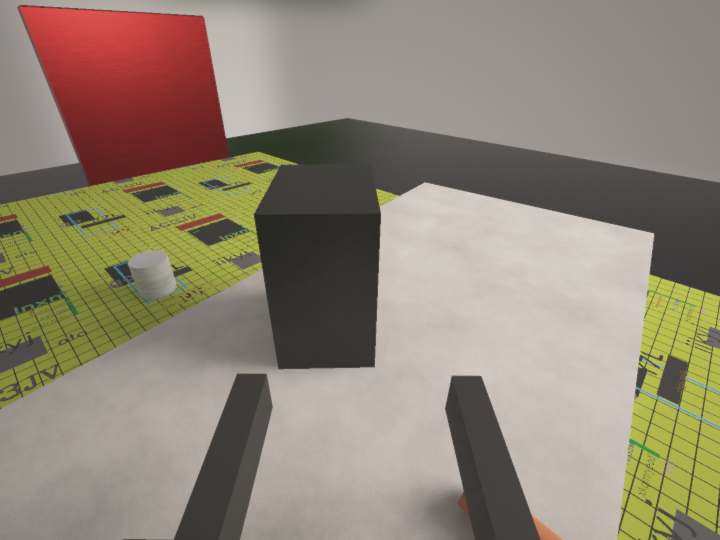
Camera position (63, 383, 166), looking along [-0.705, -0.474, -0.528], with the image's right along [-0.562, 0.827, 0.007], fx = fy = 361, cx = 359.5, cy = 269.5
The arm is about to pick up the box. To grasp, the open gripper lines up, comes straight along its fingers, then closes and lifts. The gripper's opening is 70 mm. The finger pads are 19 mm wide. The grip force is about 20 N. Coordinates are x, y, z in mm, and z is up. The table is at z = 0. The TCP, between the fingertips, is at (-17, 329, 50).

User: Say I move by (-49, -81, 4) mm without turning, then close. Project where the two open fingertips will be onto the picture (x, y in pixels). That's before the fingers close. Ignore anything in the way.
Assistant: (233, 266) and (352, 267)

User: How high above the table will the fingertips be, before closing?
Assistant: 54 mm

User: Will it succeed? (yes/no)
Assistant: no

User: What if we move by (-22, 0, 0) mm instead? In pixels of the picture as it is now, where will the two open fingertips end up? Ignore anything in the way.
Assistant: (307, 355) and (467, 357)

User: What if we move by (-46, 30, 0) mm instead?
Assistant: (394, 351) and (551, 353)

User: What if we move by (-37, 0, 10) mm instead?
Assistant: (328, 320) and (482, 321)

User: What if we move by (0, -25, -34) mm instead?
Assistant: (242, 413) and (388, 414)
